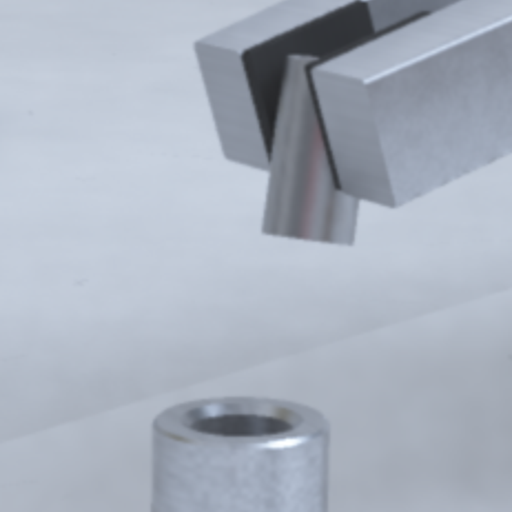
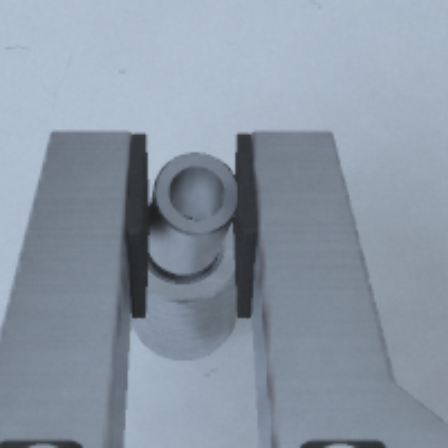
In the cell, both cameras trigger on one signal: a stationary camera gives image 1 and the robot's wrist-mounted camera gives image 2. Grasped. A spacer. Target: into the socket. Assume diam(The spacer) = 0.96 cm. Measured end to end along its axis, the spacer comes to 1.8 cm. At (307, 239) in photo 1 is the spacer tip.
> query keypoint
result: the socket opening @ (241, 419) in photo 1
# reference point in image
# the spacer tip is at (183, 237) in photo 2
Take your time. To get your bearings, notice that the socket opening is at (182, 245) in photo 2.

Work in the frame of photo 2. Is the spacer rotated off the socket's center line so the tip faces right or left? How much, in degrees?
5° left
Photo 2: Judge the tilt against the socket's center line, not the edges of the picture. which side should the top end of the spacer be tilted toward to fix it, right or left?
left
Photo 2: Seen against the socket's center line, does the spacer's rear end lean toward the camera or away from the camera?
toward
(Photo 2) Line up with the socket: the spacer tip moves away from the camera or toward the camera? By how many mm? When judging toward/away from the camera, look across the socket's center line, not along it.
8 mm away
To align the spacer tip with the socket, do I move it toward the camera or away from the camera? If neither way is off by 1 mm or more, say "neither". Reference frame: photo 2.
away
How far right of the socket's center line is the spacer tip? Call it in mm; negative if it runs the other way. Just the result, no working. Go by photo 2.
0
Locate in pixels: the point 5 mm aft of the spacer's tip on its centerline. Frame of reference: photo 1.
(313, 191)
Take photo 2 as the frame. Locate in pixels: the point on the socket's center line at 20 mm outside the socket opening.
(181, 176)
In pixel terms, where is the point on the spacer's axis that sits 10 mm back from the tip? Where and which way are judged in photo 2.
(190, 215)
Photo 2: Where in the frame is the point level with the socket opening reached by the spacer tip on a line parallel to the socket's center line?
(184, 294)
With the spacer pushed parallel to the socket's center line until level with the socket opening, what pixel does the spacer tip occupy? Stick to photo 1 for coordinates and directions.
(303, 408)
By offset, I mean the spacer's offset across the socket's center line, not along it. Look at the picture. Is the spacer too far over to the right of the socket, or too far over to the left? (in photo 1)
right
